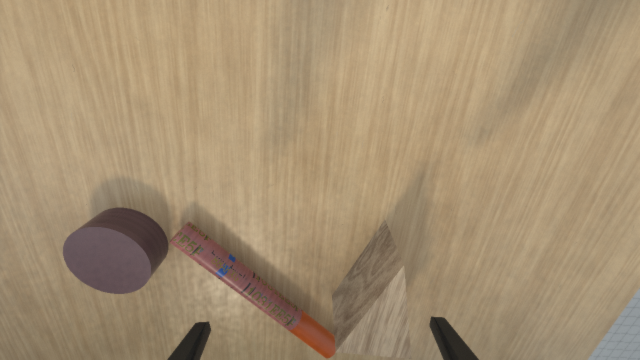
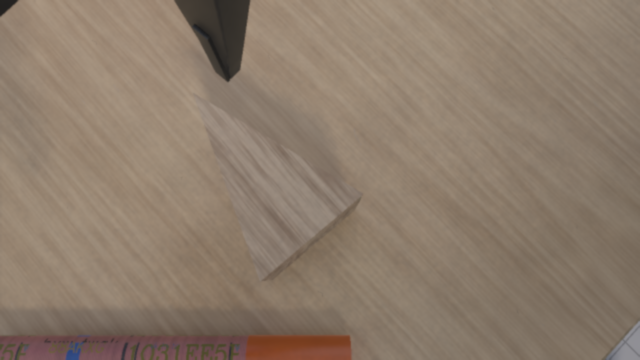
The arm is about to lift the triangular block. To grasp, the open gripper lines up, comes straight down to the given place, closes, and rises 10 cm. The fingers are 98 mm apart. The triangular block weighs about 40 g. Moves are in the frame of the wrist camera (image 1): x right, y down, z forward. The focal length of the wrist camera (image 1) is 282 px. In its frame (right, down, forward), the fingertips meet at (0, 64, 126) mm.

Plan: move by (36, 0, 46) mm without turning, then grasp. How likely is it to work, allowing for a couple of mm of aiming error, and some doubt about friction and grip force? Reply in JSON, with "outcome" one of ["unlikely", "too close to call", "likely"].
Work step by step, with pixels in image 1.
Open fingertips: (299, 286) and (459, 283)
Their height above the table: 22 mm
Way in: clear.
The fingers overlap it by 21 mm from their tips.
Width at the pads: 25 mm
Once gripped, the pads press on it about 20° from head-on.
Weight: about 40 g
Center of mass: (375, 298), 12 mm horizontally from the middle of where it's gripped
The pads can hold that.
Answer: {"outcome": "likely"}
